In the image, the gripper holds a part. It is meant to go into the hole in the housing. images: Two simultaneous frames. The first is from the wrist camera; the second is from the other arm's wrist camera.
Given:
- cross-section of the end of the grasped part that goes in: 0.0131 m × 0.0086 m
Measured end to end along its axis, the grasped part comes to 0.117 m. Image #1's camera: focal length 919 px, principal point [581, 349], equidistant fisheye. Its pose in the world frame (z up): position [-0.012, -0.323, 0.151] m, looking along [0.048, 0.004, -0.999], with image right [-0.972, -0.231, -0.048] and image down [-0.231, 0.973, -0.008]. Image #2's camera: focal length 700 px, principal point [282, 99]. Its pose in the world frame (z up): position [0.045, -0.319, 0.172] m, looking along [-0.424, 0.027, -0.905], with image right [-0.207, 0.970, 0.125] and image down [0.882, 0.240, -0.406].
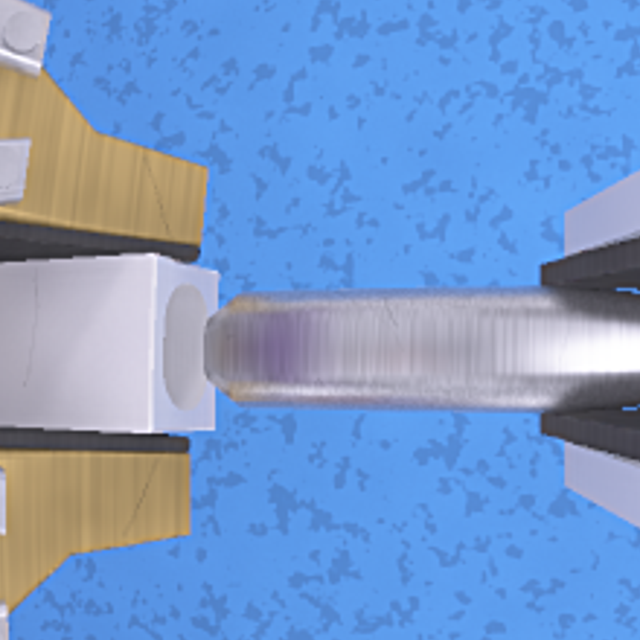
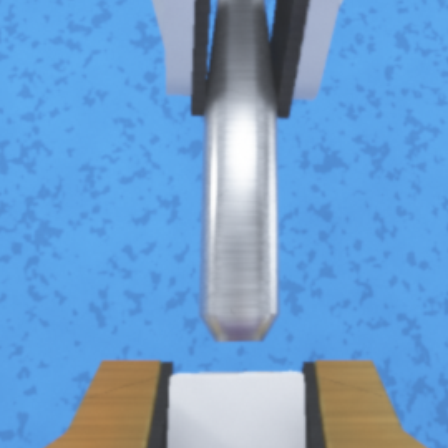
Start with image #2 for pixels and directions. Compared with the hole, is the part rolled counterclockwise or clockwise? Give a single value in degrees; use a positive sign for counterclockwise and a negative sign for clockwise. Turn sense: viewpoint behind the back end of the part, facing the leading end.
0

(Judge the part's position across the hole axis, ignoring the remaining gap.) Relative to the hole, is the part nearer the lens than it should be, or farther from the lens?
Nearer

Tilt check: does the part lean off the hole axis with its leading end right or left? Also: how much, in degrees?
0°
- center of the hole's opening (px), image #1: [187, 347]
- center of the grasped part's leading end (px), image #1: [214, 349]
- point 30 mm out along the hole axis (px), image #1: [430, 346]
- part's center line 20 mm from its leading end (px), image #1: [378, 349]
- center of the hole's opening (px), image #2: [236, 373]
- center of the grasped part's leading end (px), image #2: [239, 341]
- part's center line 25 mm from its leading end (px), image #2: [240, 186]
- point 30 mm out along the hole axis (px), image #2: [237, 186]
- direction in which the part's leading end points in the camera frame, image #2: [0.01, 0.94, -0.35]
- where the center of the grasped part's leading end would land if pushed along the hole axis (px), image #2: [239, 373]
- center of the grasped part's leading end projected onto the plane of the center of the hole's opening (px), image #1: [180, 349]

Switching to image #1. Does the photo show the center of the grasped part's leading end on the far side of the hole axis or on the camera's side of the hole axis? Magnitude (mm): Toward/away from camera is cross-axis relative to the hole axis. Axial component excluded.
1.4 mm to the camera's side

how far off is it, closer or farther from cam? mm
closer, 1.4 mm
